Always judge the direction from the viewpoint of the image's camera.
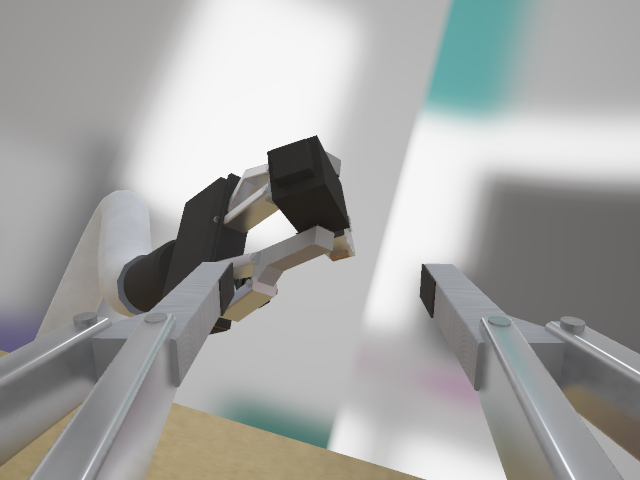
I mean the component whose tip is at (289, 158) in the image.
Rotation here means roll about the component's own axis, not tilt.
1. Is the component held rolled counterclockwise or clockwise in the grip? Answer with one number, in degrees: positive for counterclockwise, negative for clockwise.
14.3
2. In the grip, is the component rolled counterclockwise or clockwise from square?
Counterclockwise
